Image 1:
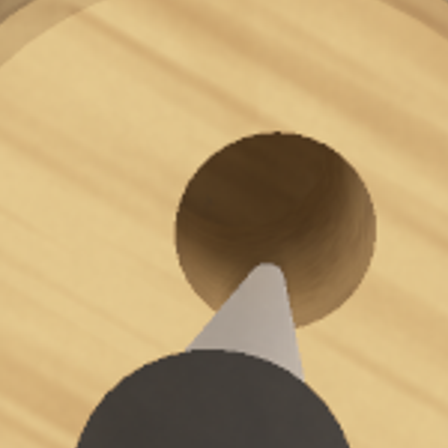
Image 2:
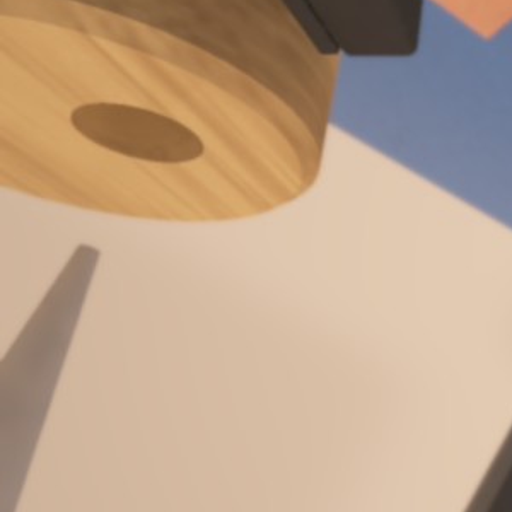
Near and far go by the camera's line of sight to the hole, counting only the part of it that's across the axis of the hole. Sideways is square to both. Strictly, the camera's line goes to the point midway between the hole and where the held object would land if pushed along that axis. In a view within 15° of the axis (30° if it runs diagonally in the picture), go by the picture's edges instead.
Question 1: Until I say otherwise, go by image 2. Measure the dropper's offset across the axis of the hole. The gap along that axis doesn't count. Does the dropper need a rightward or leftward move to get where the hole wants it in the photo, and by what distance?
Rightward, 1.5 mm

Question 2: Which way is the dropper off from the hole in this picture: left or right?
left

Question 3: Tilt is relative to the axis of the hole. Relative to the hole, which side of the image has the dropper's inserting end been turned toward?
Right
